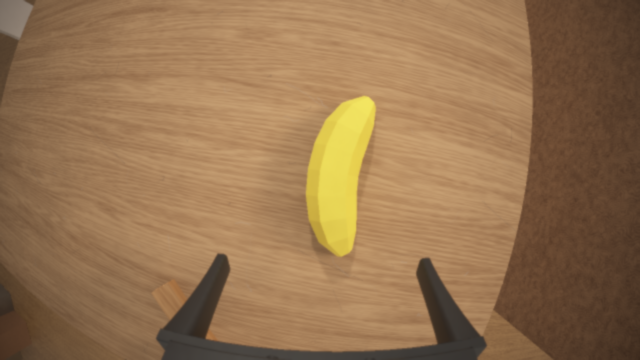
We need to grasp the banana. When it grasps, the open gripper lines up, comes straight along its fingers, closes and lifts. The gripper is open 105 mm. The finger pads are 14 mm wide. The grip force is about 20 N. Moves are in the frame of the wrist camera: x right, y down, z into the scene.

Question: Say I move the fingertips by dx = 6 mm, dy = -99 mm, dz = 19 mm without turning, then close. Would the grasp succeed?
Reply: No

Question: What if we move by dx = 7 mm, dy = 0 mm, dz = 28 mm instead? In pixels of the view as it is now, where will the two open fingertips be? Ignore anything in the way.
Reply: [252, 250] and [413, 252]

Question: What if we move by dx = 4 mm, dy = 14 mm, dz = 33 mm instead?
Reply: [251, 267] and [406, 270]

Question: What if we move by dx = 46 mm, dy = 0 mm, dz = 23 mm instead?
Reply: [311, 253] and [466, 250]

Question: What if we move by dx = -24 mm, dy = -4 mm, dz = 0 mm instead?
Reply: [191, 253] and [376, 262]
